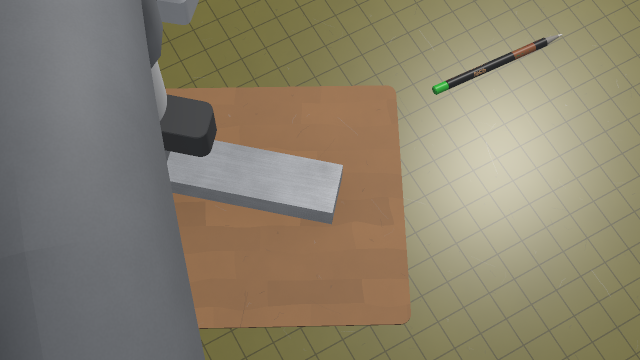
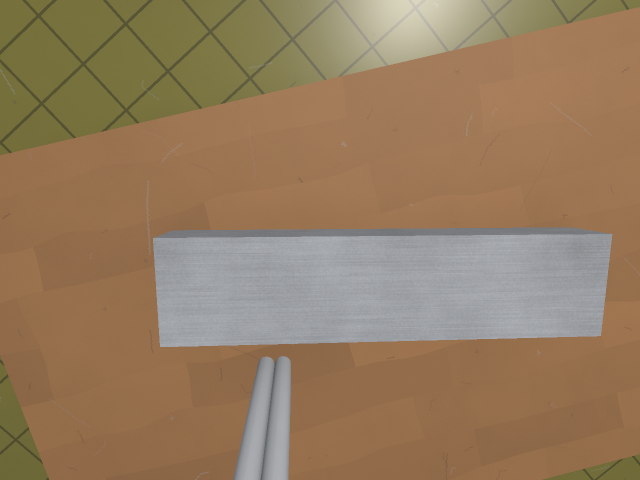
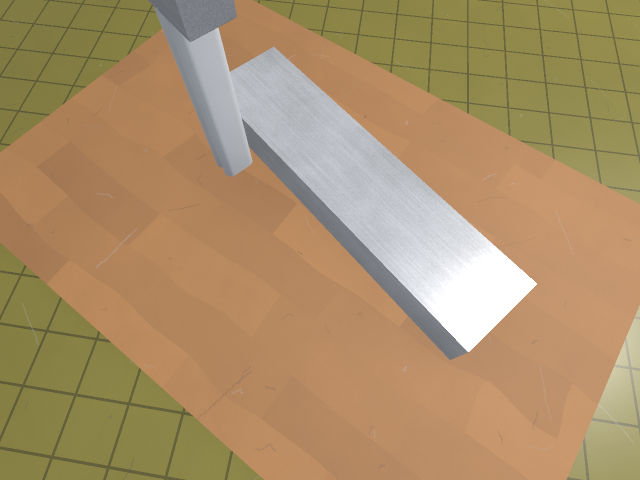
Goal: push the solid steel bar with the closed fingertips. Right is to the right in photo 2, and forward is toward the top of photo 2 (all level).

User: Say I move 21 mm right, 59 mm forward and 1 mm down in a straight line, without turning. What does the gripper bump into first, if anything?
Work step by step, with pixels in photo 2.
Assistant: Path of the gripper's tip: (274, 373) to (323, 234)
Height above the table: 16 mm to 15 mm
After 10 mm, a finger hits the solid steel bar at (290, 334).
Answer: The solid steel bar
